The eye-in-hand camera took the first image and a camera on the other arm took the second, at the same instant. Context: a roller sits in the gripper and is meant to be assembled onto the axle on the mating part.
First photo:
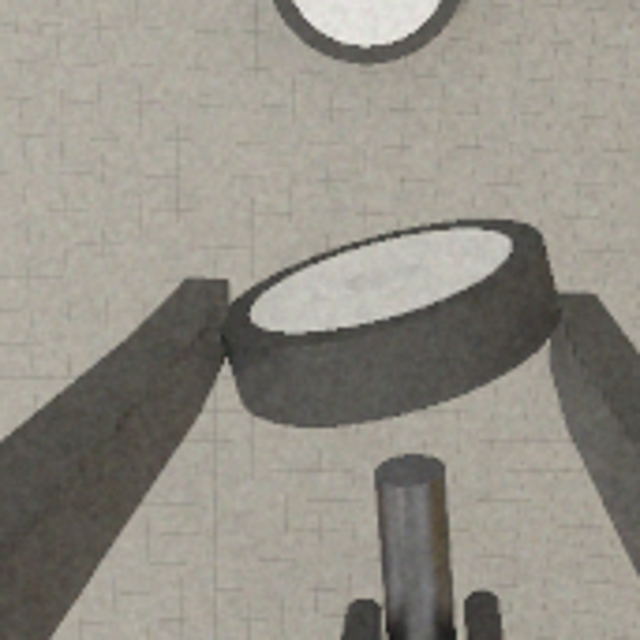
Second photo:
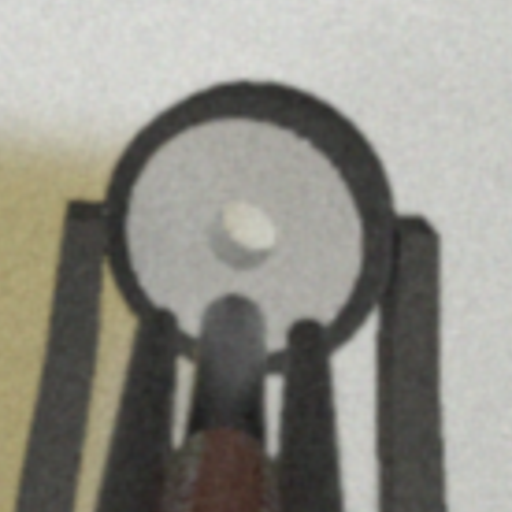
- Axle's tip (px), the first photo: (409, 470)
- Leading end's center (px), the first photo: (402, 351)
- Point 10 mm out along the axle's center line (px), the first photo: (404, 398)
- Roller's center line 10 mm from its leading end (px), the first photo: (383, 283)
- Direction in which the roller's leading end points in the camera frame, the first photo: [0.24, 0.95, 0.20]
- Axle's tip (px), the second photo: (233, 326)
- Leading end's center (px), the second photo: (240, 237)
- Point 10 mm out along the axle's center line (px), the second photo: (235, 299)
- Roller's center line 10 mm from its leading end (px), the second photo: (254, 218)
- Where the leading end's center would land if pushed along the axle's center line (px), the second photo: (239, 267)
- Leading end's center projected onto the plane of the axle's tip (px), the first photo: (408, 442)
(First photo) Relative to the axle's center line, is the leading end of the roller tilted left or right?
Right
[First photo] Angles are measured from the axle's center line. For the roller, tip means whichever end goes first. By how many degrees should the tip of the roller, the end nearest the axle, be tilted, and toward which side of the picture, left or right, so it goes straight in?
11° to the left
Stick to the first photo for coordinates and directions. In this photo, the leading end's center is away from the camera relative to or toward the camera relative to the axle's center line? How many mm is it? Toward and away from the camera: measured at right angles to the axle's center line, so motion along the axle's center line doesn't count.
Away, 8.4 mm
